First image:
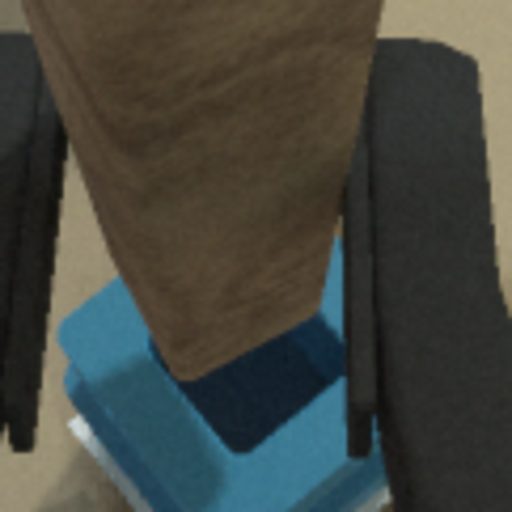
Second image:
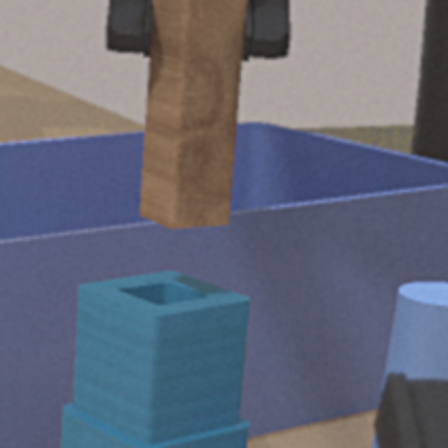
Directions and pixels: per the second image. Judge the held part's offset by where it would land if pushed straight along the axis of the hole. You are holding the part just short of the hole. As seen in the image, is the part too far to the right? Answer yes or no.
Yes
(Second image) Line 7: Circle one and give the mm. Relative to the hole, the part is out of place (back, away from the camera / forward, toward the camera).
Forward, toward the camera, 3 mm
